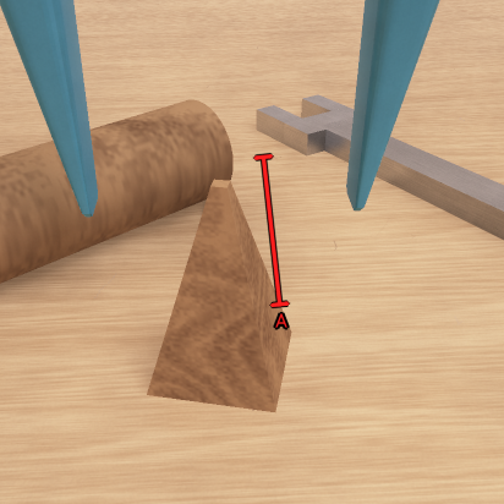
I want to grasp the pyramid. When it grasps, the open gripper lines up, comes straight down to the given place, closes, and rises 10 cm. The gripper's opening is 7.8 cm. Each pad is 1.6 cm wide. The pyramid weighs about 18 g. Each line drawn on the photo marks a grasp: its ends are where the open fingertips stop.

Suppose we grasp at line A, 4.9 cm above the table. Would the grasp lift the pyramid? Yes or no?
No
